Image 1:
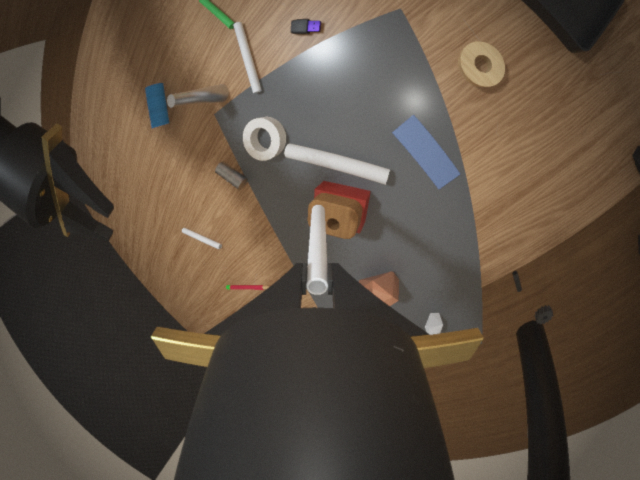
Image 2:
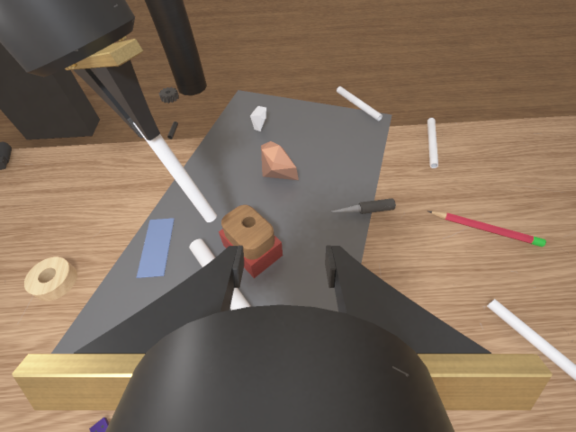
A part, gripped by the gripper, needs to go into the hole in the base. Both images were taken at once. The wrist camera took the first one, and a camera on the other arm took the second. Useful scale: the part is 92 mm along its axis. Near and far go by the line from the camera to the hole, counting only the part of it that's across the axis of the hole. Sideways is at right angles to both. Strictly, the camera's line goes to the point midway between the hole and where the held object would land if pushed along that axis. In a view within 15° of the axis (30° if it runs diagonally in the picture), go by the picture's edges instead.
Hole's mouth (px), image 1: (333, 224)
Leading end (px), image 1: (318, 210)
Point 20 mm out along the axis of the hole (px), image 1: (326, 235)
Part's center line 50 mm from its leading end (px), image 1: (317, 241)
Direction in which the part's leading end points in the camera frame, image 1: [0.00, -0.48, 0.88]
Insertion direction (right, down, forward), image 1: [0.35, -0.52, 0.78]
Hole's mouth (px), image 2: (248, 221)
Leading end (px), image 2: (211, 217)
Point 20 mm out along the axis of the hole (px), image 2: (246, 208)
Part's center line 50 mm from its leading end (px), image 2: (177, 170)
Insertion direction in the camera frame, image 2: [0.03, 0.60, 0.80]
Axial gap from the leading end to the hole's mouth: 40.2 mm
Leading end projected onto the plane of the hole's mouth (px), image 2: (220, 243)
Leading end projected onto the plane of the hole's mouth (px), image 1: (334, 192)

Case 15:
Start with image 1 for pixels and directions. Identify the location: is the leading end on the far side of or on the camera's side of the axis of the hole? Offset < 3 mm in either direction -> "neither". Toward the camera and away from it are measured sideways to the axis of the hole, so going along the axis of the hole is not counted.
Camera's side

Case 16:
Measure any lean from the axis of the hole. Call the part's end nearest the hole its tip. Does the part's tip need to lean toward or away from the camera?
It needs to lean toward the camera.

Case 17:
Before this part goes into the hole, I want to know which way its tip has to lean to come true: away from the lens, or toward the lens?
Toward the lens
